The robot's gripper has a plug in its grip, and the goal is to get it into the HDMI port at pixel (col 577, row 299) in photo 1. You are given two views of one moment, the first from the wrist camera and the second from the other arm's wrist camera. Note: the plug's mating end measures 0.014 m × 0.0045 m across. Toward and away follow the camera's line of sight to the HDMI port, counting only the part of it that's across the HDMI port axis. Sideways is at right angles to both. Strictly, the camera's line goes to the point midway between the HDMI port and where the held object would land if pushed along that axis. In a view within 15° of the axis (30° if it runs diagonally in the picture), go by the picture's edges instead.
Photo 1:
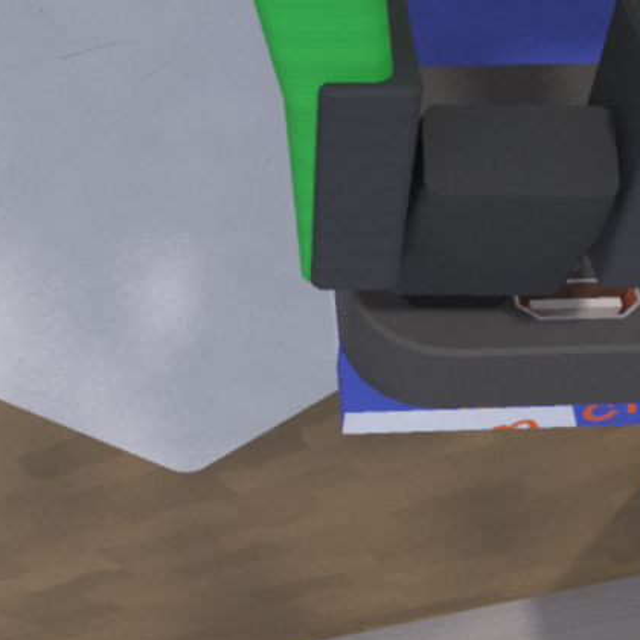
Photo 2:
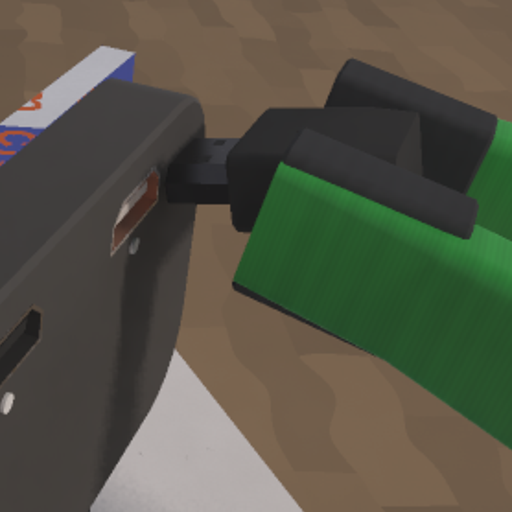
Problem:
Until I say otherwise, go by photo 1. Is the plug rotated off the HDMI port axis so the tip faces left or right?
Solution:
left

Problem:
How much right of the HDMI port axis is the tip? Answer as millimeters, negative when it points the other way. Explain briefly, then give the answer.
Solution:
Tip at (454, 291), HDMI port at (577, 299)
Gap along the axis ≈ 0.7 mm
Pushed straight in, it lands at (453, 295)
Its miss has a component of 118.4 px left
Scale that way ≈ 8.27 px/mm
Offset = 118.4 / 8.27 = 14.3 mm
Answer: -14.3

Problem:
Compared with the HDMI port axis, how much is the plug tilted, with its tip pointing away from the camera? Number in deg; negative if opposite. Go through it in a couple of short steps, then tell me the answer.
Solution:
If it were straight, the plug would be seen about 41° from end-on
It's seen about 28° from end-on
Its back end leans 41 - 28 = 13° towards the camera, so its tip points away from the camera
Answer: 13
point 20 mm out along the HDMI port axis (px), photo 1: (637, 170)
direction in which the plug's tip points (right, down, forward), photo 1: [-0.02, 0.18, 0.98]
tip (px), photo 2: (182, 166)
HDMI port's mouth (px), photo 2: (136, 206)
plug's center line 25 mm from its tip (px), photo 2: (379, 168)
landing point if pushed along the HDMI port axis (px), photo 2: (177, 165)

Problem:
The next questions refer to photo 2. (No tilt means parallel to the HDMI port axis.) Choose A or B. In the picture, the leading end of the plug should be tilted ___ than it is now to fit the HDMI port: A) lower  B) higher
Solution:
B
